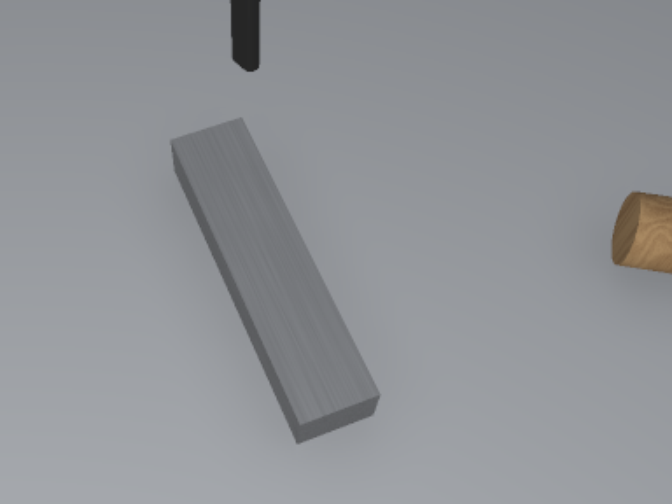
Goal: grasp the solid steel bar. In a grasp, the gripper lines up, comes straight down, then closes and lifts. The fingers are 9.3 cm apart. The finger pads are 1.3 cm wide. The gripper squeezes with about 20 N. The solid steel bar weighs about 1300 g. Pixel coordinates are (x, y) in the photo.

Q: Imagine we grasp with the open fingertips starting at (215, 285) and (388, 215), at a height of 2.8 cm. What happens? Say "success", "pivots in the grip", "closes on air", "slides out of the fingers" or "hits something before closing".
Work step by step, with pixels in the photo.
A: Way in: clear.
Between the pads: nothing. They close 0.3 cm short of it.
Answer: closes on air
